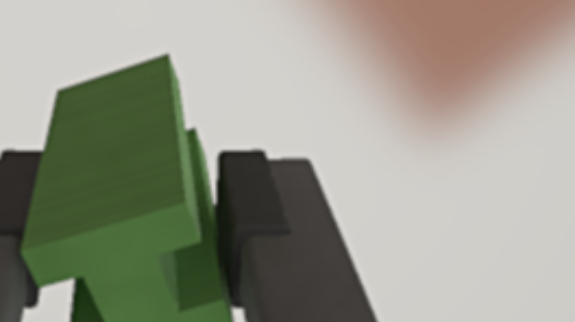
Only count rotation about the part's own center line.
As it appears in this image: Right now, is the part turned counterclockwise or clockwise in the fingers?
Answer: Counterclockwise

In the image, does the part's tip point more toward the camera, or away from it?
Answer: Away

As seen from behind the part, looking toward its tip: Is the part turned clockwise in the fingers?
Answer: No
